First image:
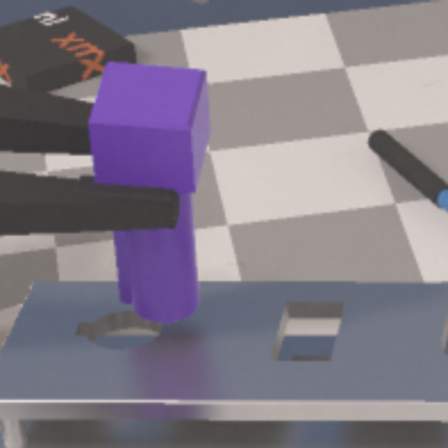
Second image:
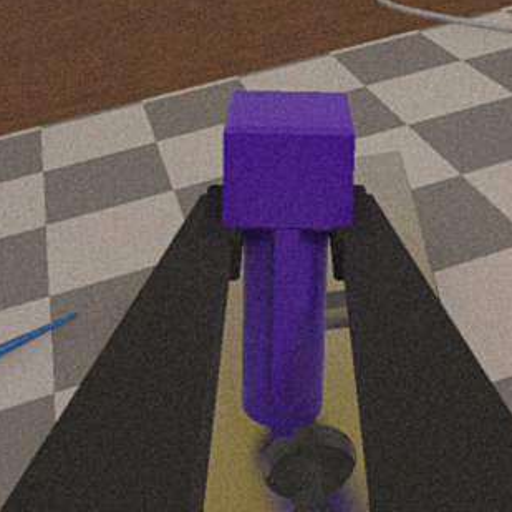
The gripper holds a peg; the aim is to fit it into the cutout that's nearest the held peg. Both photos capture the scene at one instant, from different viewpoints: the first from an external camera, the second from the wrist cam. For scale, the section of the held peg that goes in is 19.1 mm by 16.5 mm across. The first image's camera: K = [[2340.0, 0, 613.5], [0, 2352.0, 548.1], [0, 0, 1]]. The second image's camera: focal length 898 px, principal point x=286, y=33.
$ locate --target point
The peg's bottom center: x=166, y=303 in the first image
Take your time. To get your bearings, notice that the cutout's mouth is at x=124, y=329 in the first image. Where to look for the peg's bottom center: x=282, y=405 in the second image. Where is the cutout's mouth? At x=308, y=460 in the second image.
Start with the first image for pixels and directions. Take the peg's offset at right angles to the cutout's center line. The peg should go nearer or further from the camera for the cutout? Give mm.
Nearer, 2 mm.
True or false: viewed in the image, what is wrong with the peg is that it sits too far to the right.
True
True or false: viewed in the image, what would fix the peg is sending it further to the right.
False
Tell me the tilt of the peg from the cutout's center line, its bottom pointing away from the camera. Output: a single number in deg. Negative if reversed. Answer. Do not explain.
11.6
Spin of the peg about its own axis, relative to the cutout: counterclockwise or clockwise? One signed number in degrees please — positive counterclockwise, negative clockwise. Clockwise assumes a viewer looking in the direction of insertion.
0.4
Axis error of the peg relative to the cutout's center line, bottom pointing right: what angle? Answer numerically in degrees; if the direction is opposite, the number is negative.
-2.5
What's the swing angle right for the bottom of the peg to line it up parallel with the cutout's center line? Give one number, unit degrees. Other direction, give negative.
2.5
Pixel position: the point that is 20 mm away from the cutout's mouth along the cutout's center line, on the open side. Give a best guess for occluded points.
x=113, y=258
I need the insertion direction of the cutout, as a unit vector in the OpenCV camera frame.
[0.02, 0.81, 0.59]
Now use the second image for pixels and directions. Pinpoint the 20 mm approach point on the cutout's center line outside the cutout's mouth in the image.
x=292, y=375
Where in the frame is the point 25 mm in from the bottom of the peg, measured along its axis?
x=284, y=293
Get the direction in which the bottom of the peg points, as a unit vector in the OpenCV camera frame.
[-0.02, 0.97, 0.23]
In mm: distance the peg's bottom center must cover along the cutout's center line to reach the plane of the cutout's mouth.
5 mm
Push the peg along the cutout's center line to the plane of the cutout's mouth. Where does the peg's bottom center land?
x=285, y=424
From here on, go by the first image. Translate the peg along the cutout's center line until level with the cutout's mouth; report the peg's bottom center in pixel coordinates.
x=168, y=320
